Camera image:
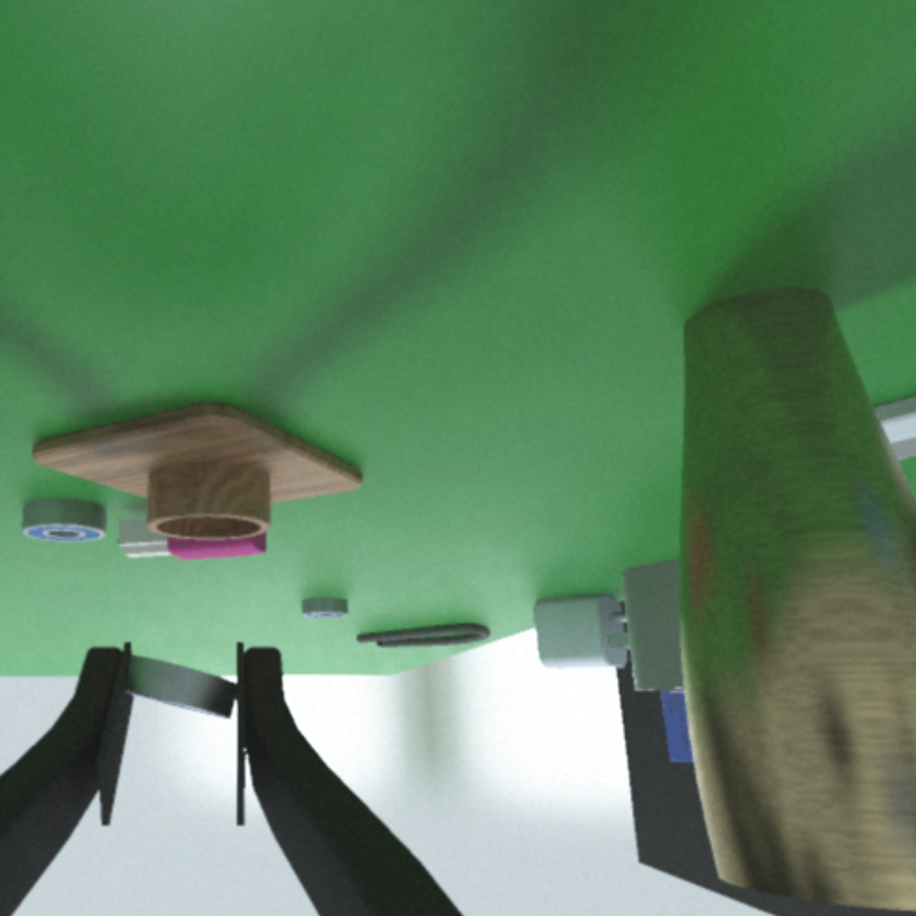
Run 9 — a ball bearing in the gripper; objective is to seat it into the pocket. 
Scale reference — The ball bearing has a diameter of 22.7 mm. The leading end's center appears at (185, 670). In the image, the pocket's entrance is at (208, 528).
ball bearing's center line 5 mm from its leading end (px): (179, 695)
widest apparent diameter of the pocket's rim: 105 px
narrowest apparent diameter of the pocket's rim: 22 px
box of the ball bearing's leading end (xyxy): [132, 655, 239, 685]
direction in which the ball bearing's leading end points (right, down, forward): [0.25, -0.92, 0.31]
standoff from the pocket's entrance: 30.6 mm
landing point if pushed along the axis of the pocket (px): (188, 522)
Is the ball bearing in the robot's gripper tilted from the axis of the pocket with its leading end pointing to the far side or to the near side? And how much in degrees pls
1° to the far side
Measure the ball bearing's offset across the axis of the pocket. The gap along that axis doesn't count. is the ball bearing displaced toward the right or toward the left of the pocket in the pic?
toward the left
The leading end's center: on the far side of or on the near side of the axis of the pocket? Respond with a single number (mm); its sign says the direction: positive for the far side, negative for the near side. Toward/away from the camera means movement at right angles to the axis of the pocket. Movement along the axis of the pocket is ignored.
-5.1
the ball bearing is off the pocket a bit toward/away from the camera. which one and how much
toward, 5.1 mm
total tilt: 15°
